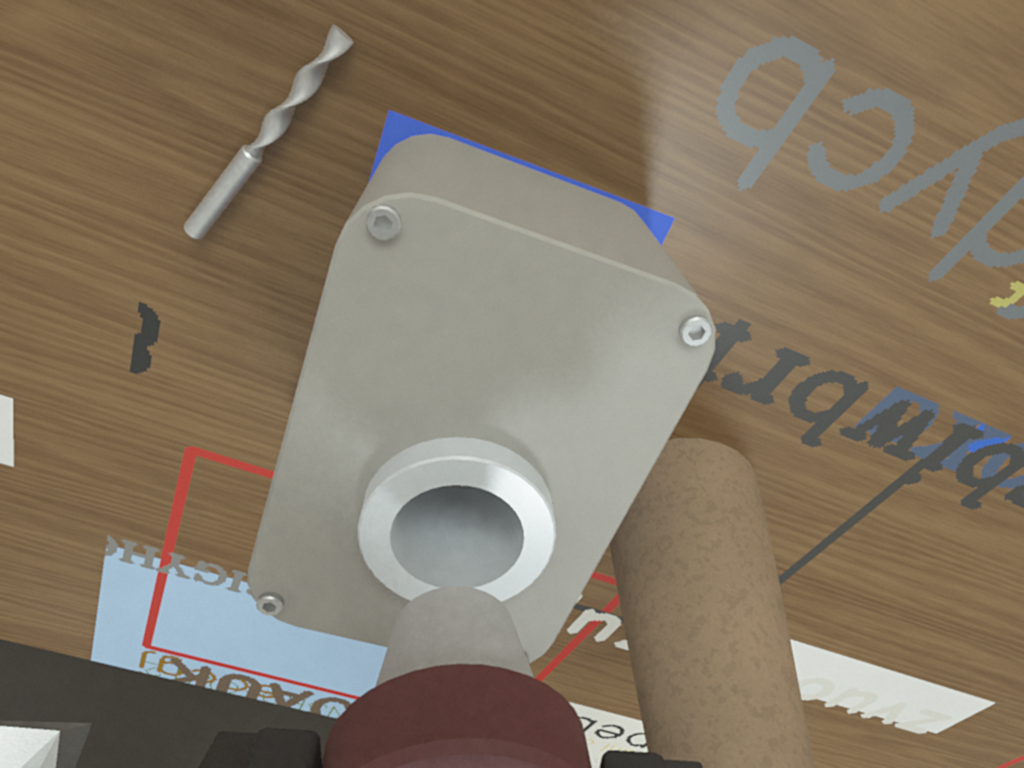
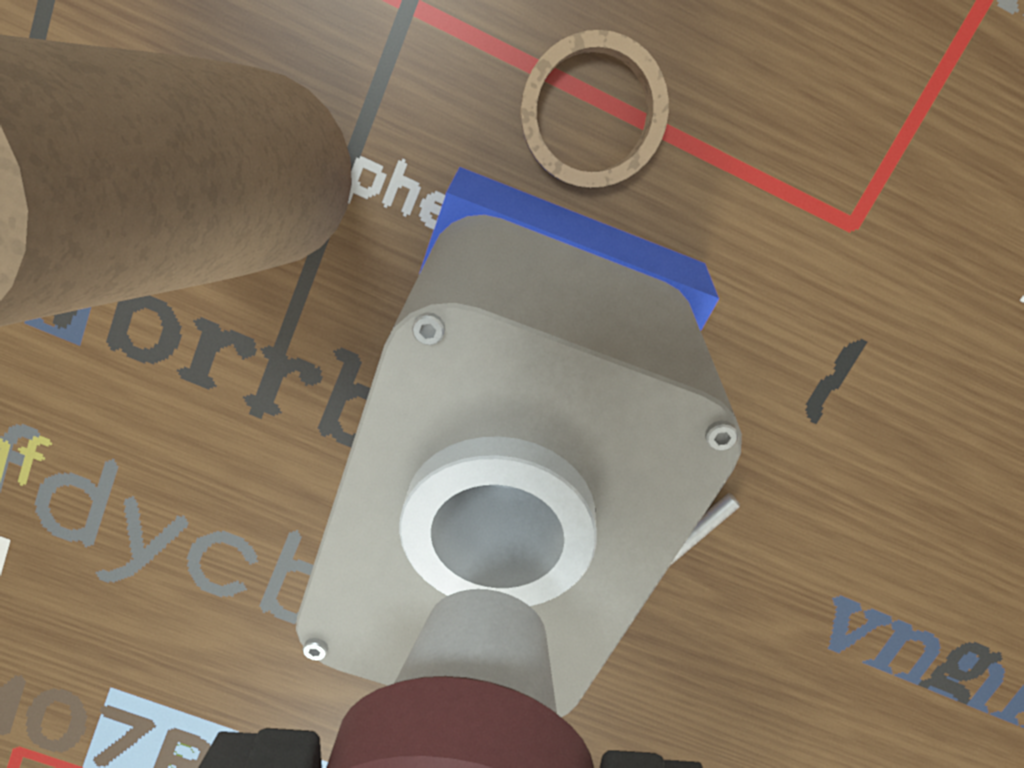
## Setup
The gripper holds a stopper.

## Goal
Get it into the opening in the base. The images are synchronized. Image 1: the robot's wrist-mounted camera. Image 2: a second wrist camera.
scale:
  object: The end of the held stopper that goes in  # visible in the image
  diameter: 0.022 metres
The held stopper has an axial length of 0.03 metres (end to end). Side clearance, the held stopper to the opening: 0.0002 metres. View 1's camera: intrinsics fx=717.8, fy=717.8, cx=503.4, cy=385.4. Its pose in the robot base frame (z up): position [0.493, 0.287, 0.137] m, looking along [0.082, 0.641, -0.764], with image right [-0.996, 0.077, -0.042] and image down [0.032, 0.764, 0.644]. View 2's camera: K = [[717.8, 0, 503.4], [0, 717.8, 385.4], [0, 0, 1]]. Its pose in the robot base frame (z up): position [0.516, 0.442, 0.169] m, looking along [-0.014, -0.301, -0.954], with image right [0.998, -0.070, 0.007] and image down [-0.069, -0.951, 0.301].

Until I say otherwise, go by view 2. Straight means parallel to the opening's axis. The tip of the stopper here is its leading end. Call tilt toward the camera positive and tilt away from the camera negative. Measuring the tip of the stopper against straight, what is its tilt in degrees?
+2°

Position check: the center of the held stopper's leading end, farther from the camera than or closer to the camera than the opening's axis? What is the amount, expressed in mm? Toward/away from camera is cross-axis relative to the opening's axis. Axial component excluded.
0.0 mm

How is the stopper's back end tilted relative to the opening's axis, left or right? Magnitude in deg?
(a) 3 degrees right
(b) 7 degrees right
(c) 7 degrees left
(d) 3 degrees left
d

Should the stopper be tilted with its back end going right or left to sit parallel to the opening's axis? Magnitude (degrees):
3 degrees right
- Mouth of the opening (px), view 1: (457, 539)
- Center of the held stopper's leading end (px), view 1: (453, 631)
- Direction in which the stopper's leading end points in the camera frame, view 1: [-0.08, -0.45, 0.89]
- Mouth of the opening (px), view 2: (497, 538)
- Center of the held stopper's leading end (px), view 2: (486, 631)
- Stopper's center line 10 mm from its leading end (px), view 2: (476, 693)
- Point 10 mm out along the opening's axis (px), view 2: (492, 582)
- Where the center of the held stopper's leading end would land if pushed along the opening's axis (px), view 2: (497, 538)
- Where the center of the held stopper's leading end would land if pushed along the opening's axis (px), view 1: (457, 539)
